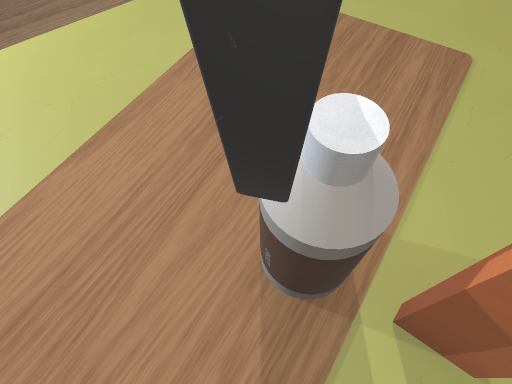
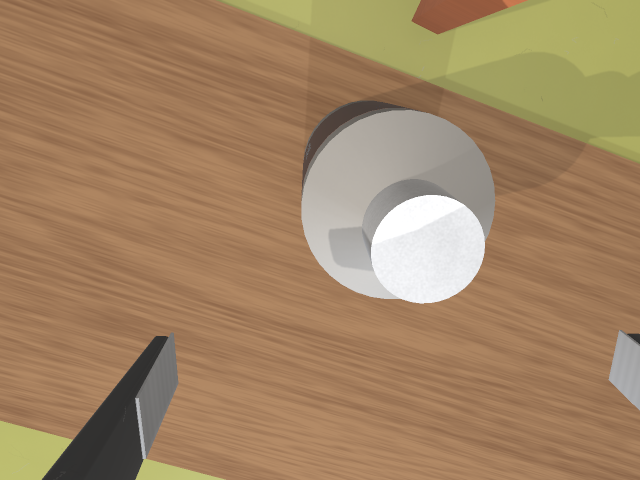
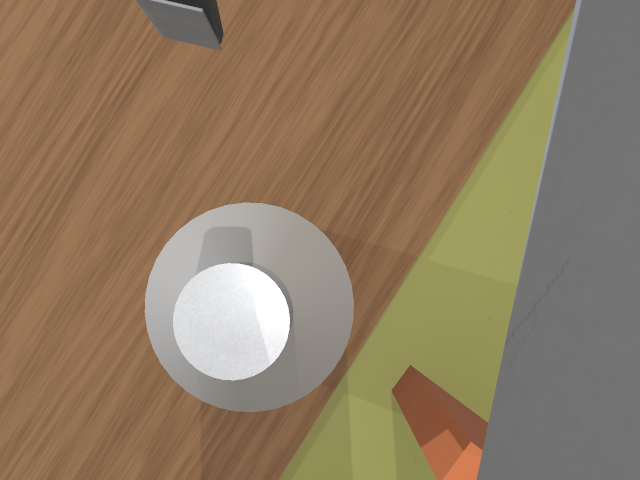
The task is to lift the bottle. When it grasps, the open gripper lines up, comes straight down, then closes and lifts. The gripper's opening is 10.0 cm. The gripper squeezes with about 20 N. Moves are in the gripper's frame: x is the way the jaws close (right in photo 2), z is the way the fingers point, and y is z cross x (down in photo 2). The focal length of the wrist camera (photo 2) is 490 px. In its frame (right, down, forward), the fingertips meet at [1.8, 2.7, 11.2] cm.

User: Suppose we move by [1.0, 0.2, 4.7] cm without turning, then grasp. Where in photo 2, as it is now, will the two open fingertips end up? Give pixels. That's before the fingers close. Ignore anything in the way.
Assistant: [247, 285] and [558, 284]

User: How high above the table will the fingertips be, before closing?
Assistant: 10.4 cm

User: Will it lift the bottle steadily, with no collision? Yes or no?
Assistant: No
